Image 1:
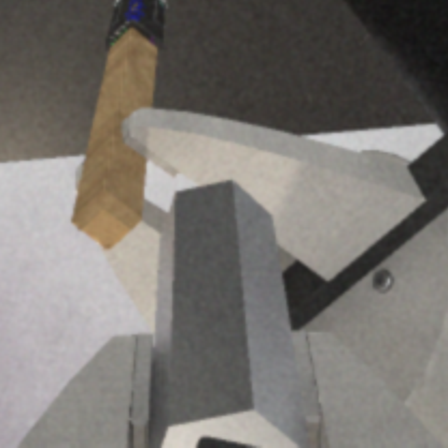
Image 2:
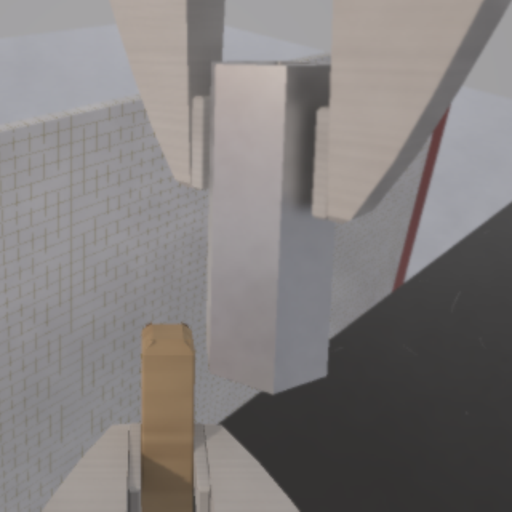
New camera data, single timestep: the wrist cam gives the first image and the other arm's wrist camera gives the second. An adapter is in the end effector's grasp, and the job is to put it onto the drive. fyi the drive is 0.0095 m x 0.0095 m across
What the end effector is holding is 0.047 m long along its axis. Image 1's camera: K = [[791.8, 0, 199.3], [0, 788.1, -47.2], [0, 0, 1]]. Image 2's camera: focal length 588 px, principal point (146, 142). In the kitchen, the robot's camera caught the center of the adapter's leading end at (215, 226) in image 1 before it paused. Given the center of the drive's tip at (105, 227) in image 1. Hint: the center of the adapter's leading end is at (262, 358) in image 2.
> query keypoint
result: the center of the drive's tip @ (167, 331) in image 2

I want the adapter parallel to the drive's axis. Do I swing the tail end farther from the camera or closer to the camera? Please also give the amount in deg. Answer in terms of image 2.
0°

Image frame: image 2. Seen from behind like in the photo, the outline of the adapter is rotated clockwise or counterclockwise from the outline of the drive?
counterclockwise

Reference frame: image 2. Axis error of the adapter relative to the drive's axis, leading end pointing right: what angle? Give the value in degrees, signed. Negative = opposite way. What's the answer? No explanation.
0

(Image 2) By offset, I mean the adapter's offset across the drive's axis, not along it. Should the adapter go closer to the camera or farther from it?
Farther

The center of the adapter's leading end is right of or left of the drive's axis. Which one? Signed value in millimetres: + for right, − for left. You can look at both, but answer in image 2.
+16.2
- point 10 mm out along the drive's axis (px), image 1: (99, 265)
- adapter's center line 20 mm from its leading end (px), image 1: (219, 309)
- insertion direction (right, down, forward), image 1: [-0.01, -0.30, 0.95]
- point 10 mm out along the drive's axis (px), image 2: (167, 279)
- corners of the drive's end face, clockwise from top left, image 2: (146, 321), (187, 321), (190, 342), (146, 342)
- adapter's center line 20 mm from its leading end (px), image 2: (267, 238)
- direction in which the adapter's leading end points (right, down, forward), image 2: [0.00, 0.98, 0.17]
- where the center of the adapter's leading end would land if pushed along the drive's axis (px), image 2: (262, 370)
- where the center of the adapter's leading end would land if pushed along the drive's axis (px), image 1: (215, 218)
